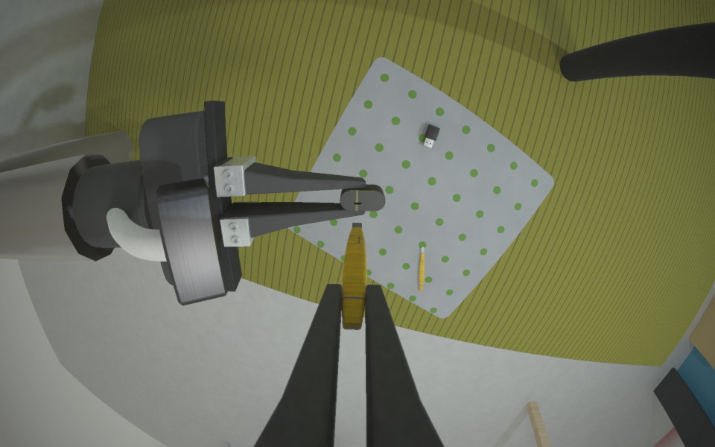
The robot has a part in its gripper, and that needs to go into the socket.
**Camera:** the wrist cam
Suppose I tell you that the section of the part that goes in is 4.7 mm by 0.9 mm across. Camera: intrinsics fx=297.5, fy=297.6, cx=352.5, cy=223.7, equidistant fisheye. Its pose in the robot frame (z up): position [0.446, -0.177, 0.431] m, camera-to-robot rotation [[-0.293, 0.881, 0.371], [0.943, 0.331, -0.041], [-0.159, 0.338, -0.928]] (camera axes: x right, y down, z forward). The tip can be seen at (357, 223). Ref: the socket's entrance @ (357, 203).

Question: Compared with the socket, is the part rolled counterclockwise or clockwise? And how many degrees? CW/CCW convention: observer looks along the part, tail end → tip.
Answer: Can't tell exactly from this view: probably between 7.0° clockwise and 24.0° counterclockwise. A closer look or another angle would help.
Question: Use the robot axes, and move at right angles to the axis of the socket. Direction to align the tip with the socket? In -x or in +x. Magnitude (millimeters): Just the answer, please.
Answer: -x, 2 mm
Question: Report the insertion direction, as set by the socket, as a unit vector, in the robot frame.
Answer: [0.02, -0.14, -0.99]
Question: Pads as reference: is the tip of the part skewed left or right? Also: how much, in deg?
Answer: right, 0.9°
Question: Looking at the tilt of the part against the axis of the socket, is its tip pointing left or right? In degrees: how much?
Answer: right, 0.8°
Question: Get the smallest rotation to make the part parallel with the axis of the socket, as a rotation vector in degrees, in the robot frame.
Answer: [-1, 2, 0]
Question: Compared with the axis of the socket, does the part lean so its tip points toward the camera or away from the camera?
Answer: away
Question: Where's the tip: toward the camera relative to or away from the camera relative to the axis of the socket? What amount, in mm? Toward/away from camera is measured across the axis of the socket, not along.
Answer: away, 2 mm
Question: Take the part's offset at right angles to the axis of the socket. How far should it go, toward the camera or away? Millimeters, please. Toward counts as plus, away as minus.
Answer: +2 mm
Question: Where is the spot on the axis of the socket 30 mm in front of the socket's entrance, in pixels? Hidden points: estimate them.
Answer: (357, 222)
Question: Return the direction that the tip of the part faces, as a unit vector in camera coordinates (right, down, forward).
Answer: [0.03, -0.32, 0.95]
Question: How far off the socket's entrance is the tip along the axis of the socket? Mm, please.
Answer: 26 mm
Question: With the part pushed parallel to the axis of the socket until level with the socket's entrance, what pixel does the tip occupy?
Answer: (357, 207)
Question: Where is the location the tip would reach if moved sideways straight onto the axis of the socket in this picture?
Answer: (357, 218)
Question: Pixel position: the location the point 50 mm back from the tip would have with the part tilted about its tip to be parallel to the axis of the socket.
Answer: (357, 275)
